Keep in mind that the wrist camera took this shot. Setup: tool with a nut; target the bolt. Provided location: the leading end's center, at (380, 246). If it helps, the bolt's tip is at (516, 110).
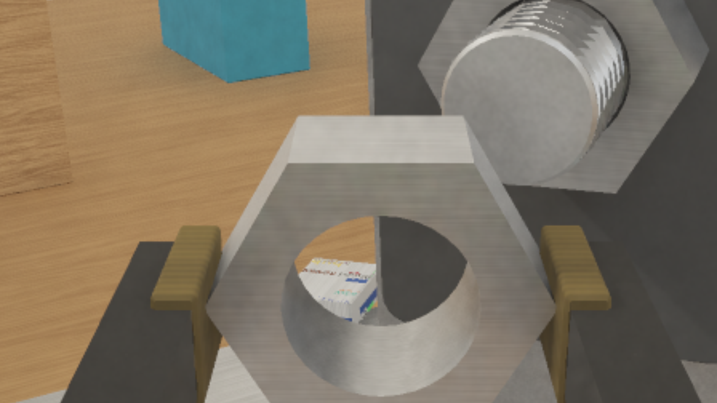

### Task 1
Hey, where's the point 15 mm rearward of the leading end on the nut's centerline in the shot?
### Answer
(380, 300)
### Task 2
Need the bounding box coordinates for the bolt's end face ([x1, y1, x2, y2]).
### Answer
[444, 35, 591, 182]
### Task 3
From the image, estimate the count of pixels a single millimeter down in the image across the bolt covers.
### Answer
8.1
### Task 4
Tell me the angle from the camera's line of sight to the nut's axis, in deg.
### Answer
22.5°
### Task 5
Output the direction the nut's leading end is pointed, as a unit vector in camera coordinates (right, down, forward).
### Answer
[0.00, -0.39, 0.92]
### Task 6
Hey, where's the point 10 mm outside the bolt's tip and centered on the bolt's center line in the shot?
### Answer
(493, 135)
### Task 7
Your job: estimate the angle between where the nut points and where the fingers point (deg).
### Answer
0.0°
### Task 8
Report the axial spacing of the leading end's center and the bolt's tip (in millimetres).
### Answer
13 mm
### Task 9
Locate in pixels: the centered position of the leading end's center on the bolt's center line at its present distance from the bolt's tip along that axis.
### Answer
(486, 144)
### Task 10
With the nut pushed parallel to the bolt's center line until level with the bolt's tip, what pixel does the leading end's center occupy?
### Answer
(417, 207)
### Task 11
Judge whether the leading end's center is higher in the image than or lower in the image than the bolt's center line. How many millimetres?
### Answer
Lower, 14 mm
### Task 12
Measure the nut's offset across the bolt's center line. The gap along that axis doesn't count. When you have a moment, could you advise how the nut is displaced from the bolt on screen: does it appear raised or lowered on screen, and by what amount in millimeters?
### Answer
Lowered, 14 mm
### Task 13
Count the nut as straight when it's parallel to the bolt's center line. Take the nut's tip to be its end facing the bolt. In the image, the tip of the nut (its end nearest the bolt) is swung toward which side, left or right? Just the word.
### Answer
left
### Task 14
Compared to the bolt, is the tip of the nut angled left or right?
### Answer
Left.
